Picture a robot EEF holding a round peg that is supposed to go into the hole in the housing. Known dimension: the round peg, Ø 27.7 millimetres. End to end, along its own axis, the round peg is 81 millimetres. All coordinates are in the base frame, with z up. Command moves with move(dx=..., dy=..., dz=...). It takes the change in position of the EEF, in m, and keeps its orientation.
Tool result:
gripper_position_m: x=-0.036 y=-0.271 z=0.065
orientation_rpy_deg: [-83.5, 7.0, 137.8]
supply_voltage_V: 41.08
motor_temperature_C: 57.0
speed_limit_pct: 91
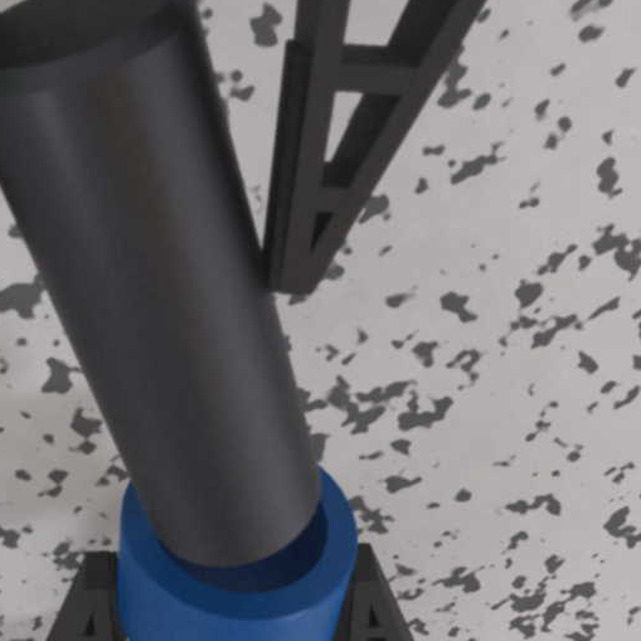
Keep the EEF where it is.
move(dx=0.000, dy=0.000, dz=0.000)

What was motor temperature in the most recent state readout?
57.0 C
